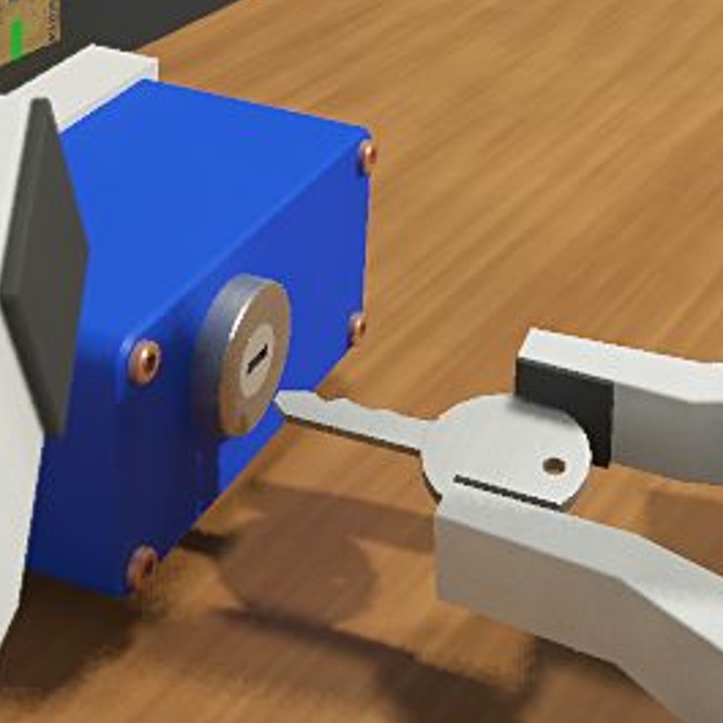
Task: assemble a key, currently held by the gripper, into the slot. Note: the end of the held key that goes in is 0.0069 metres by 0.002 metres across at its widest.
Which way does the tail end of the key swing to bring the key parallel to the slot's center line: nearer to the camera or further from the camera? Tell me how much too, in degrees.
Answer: Nearer, 1.1°
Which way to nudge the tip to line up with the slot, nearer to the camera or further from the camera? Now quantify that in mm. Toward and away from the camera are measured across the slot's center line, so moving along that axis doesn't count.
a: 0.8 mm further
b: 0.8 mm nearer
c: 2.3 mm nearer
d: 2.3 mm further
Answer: d
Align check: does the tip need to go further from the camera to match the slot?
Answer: Yes
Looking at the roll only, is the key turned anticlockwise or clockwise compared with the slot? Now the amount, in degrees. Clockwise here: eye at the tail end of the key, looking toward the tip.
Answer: Can't tell exactly from this view: somewhere between 8.0° clockwise and 24.0° anticlockwise. A closer look or another angle would help.
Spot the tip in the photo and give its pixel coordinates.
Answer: (276, 399)
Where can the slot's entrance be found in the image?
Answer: (257, 360)
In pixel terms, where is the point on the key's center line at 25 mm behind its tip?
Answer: (414, 436)
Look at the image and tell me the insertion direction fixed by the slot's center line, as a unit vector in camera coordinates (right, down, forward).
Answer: [-0.93, -0.20, 0.31]
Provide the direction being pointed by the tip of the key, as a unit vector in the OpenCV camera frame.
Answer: [-0.94, -0.19, 0.29]
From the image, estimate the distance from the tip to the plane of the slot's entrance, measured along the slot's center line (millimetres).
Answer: 6.4 mm
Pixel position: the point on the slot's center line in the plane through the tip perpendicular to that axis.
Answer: (290, 369)
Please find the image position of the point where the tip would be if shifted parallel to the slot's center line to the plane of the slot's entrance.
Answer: (243, 390)
